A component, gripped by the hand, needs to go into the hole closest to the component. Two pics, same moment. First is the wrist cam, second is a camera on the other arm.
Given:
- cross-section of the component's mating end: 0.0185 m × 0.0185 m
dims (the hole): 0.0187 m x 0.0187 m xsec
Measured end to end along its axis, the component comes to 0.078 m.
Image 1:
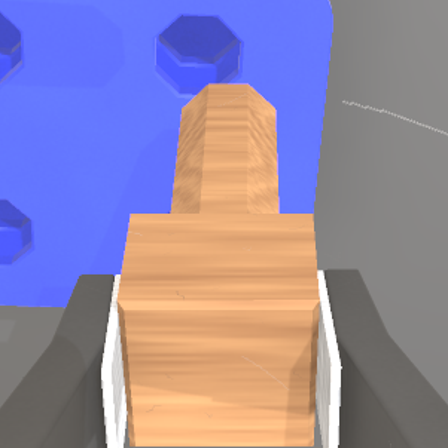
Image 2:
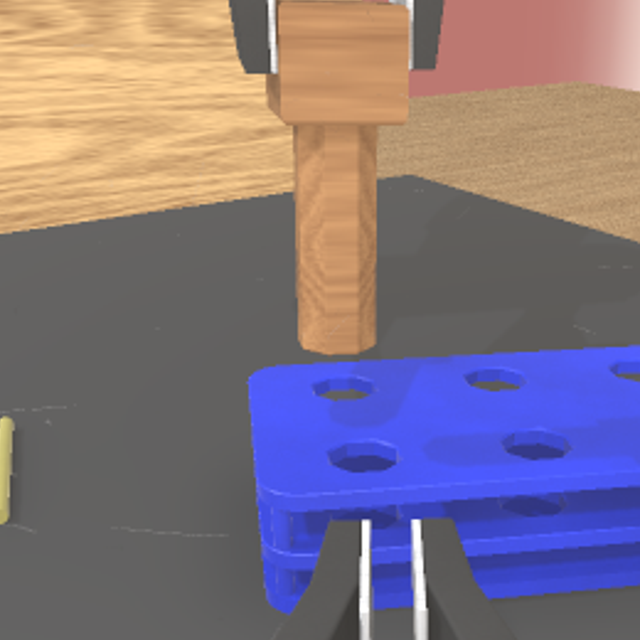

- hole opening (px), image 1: (197, 57)
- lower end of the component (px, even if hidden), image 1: (229, 124)
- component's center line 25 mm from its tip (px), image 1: (226, 190)
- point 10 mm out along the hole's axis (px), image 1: (197, 75)
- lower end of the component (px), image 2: (336, 343)
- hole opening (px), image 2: (364, 455)
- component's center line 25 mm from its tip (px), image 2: (335, 244)
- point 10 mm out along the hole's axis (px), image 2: (363, 421)
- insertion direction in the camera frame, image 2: [-0.01, 0.86, 0.51]
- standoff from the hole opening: 31.9 mm
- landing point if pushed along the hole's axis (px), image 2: (340, 456)
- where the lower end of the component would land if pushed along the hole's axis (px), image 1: (227, 60)
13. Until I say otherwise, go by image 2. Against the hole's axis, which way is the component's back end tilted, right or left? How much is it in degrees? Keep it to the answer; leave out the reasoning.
1 deg right
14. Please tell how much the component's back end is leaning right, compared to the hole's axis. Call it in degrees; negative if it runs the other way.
1
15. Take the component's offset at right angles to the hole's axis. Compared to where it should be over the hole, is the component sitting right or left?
left
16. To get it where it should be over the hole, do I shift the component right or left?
right
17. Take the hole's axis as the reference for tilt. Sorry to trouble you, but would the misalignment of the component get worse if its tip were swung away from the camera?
No
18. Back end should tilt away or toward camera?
toward
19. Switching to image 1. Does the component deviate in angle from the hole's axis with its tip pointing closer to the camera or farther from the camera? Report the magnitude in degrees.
2 deg closer
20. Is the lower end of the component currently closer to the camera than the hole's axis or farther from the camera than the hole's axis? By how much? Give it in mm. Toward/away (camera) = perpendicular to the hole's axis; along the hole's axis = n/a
0.8 mm farther
